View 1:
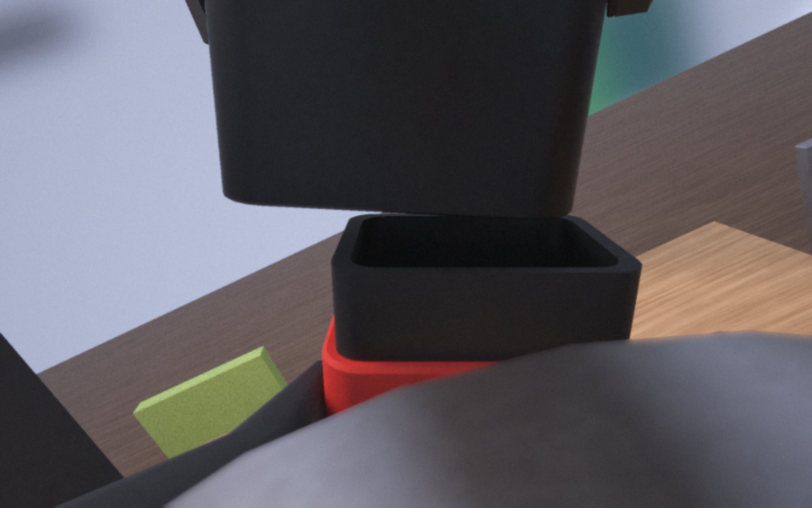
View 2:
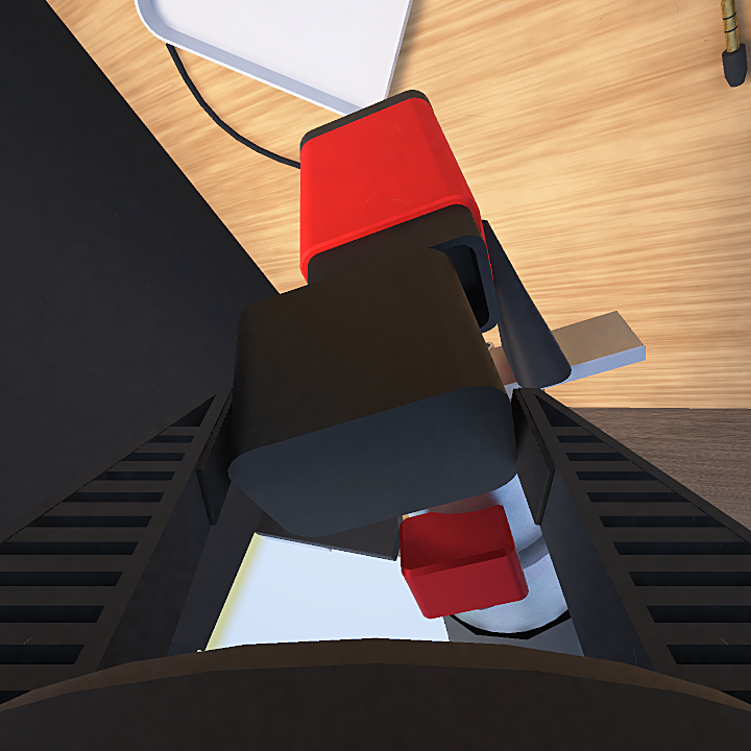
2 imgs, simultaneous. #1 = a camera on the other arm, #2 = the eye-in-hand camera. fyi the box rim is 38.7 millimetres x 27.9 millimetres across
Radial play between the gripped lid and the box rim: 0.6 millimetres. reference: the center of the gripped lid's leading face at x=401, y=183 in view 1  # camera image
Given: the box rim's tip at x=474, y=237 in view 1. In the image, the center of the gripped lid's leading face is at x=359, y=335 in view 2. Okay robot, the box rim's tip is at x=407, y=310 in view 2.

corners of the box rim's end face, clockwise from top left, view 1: x=351, y=213, x=576, y=213, x=655, y=272, x=325, y=272
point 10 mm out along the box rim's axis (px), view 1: x=478, y=168
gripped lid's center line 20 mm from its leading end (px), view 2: x=372, y=410
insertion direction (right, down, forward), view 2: [-0.10, -0.74, 0.67]
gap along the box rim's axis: 7.2 mm
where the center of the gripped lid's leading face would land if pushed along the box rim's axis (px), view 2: x=356, y=313
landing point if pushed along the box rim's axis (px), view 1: x=401, y=229

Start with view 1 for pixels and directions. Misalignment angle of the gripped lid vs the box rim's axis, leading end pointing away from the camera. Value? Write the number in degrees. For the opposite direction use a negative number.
1

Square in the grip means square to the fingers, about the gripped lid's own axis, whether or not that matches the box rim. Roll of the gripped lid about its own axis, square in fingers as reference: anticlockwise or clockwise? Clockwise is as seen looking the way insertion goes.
anticlockwise

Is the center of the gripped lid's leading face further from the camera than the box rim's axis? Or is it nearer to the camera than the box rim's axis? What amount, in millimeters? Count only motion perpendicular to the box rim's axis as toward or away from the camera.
3.2 mm further

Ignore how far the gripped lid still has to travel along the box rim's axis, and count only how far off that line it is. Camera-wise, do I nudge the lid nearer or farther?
nearer

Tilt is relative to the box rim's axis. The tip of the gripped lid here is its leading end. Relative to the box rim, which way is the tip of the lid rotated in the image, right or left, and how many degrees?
Left, 2 degrees

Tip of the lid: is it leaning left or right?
Left.

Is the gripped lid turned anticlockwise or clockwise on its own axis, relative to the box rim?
clockwise
